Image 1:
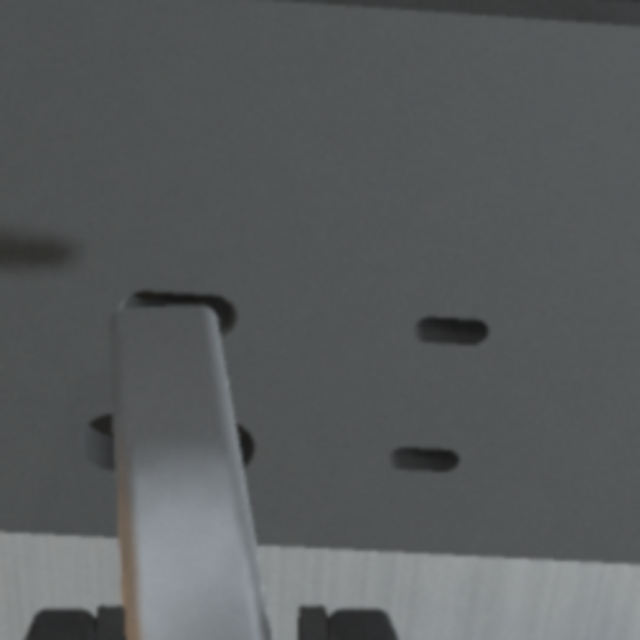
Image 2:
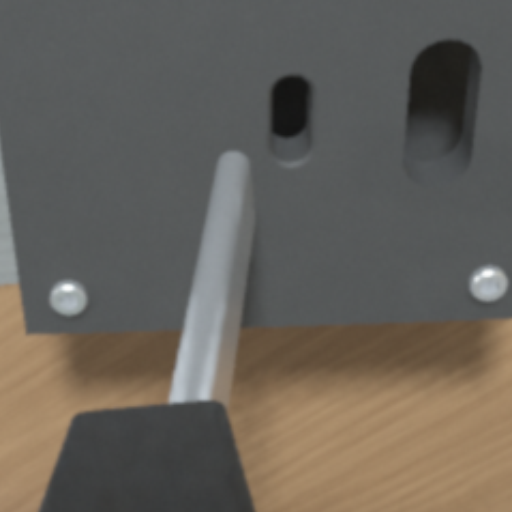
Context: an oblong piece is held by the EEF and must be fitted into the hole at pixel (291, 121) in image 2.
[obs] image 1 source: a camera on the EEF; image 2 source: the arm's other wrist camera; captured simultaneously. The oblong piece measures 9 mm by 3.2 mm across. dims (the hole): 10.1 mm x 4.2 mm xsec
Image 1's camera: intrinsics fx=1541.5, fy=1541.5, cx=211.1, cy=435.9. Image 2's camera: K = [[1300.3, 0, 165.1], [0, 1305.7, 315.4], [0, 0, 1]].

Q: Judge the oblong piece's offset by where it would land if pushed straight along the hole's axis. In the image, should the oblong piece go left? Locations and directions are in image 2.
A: No
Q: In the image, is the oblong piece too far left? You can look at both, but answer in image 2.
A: Yes
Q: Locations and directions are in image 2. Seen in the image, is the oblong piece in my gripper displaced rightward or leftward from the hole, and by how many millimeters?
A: Leftward, 6.2 mm
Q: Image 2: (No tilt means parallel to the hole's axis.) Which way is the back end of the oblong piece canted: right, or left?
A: It's canted left.
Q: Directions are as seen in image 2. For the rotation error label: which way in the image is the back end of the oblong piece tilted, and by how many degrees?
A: Left, 7°
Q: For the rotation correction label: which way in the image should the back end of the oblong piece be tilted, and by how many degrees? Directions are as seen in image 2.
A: Right, 7°
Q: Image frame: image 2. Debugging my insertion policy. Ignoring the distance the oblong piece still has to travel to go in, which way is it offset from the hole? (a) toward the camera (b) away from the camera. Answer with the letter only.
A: b
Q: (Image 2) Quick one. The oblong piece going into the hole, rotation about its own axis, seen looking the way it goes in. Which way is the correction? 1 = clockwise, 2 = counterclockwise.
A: 1
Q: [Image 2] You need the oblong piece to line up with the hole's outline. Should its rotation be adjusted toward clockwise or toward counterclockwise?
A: It should be adjusted toward clockwise.
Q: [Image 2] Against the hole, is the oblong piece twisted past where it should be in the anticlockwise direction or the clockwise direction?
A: anticlockwise
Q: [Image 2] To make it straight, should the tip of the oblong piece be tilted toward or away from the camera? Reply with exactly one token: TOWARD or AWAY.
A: TOWARD
